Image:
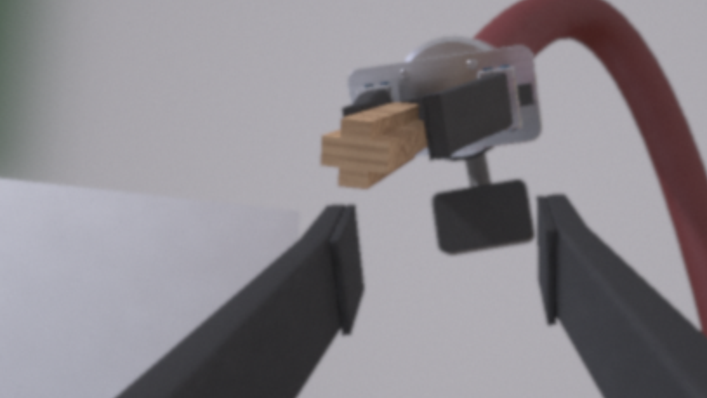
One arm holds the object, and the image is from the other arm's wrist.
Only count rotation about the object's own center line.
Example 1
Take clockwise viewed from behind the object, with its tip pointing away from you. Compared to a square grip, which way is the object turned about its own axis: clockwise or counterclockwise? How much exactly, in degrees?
counterclockwise, 13°
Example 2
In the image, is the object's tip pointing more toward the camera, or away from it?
toward
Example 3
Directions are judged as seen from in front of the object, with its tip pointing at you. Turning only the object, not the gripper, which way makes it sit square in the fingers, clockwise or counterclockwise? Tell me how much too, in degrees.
counterclockwise, 13°
